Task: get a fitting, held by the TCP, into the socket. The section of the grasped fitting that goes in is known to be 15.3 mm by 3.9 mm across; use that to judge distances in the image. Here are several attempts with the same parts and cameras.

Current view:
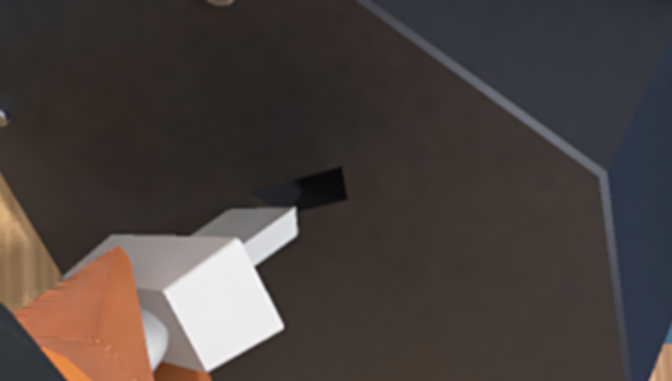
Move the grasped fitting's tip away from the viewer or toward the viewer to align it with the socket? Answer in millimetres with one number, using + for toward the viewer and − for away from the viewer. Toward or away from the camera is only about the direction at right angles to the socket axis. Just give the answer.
2.5

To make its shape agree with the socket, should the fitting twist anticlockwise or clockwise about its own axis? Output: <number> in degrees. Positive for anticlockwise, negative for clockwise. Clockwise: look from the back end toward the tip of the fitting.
2

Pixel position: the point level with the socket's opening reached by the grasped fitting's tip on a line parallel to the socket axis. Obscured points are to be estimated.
(285, 195)

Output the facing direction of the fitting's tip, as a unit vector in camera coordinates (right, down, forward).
[0.78, -0.53, 0.34]

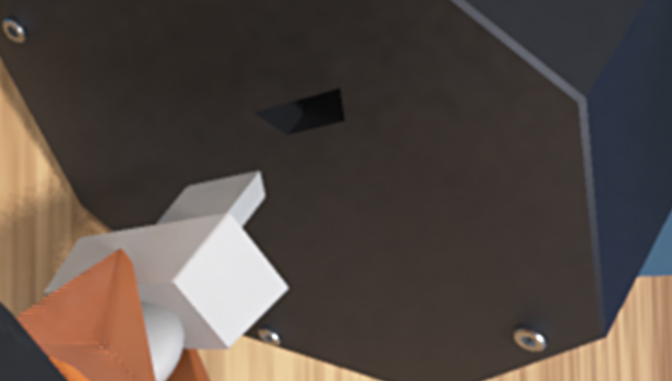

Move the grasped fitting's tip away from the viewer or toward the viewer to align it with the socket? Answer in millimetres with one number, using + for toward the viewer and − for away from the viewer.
2.5

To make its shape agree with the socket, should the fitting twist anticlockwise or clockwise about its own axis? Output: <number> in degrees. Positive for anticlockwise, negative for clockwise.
0

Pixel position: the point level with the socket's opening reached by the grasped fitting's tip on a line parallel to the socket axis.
(288, 116)

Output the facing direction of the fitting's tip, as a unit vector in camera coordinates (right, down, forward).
[0.58, -0.70, 0.42]

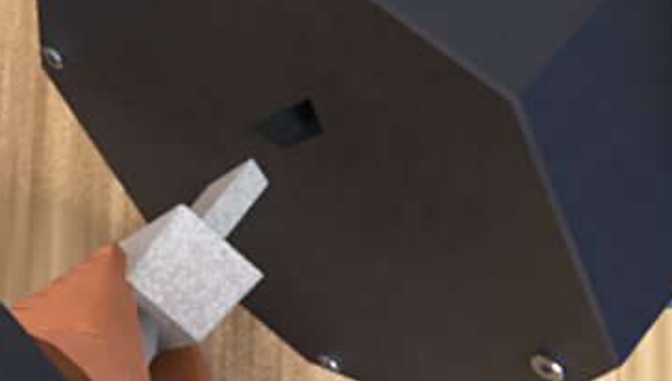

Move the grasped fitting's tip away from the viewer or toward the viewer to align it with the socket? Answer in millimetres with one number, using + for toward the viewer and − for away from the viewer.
-2.1

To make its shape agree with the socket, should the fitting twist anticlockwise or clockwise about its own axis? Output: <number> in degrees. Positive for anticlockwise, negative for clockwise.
-5

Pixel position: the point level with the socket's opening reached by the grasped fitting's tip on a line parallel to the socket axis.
(297, 123)

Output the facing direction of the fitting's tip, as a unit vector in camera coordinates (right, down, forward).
[0.62, -0.74, 0.26]
